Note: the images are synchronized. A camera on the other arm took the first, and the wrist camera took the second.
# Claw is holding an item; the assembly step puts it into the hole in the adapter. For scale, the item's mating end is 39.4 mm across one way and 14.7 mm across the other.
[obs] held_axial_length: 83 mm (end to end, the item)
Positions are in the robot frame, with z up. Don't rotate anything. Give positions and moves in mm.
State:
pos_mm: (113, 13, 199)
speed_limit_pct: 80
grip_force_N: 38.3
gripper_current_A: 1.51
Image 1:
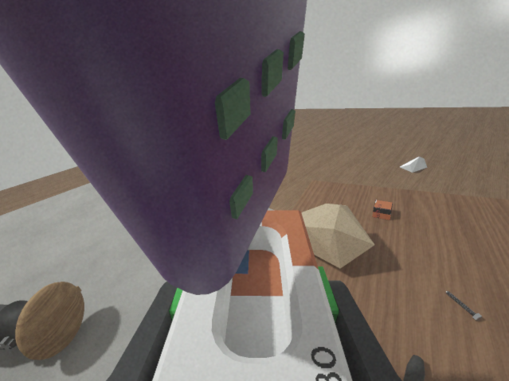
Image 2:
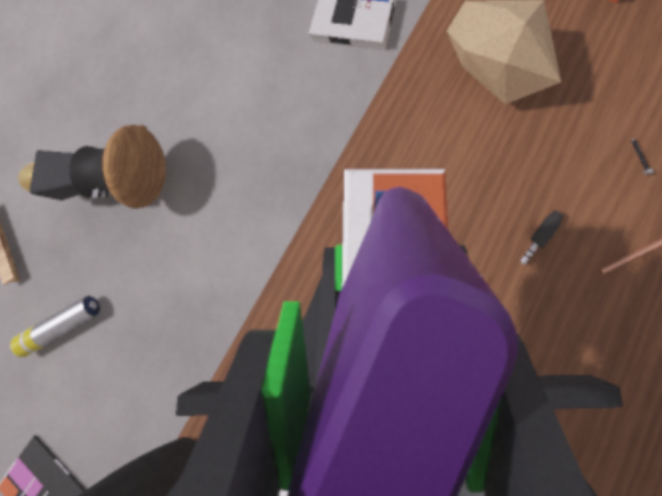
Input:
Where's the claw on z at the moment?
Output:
199 mm
